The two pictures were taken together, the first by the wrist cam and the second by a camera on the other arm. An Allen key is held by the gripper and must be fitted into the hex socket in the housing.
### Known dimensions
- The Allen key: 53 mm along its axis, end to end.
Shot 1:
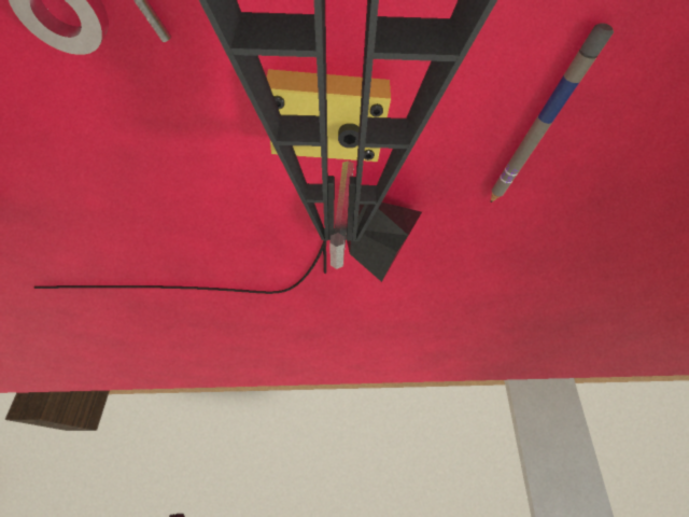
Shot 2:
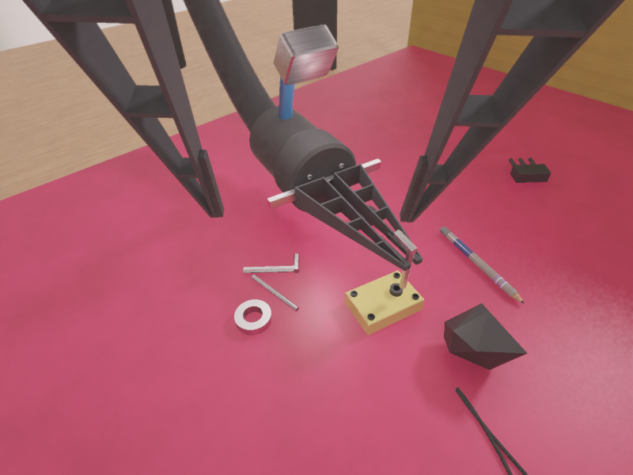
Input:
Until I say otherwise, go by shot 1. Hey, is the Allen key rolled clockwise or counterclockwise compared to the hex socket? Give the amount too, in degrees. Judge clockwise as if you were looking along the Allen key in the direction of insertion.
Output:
counterclockwise, 3 degrees
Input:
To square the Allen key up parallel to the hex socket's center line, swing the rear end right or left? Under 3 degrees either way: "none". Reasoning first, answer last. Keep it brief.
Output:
Tip at (348, 164)
50 mm back along its center line: (337, 259)
If it were straight, that would be at (347, 254)
The difference has a component of 10.0 px left
At about 2.43 px/mm, that's 10.0 / 2.43 = 4.1 mm
Its rear end leans asin(4.1 / 50) = 5° that way, so its tip points right
Final answer: right
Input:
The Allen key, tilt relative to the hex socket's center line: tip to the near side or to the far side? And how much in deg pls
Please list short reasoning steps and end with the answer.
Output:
If it were straight, the Allen key would be seen about 45° from end-on
It's seen about 51° from end-on
Its rear end leans 51 - 45 = 6° to the far side, so its tip points to the near side
Final answer: near side, 6 degrees
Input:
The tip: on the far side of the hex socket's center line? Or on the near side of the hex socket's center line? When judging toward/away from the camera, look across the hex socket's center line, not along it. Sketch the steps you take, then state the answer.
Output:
Shot 1: tip at (348, 164), hex socket at (349, 139)
Shot 2: tip at (402, 286), hex socket at (396, 288)
Let g be the gap along the axis, d the offset away from shot 1's camera, and s the offset to the right in shot 1
s ≈ -0.5 mm
In shot 1 it looks 11.2 mm out along the axis: 0.66 g + 0.75 d = 11.2
In shot 2 it looks 2.5 mm out along the axis: 0.65 g - 0.51 d + 0.56 s = 2.5
Solving: g = 9.5 mm, d = 6.6 mm
Final answer: far side
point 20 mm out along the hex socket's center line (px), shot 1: (349, 170)
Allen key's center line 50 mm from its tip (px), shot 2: (411, 248)
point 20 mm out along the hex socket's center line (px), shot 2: (399, 272)
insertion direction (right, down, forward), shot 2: [0.02, 0.73, 0.69]
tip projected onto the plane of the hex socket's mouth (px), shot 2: (401, 293)
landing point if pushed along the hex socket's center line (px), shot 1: (348, 150)
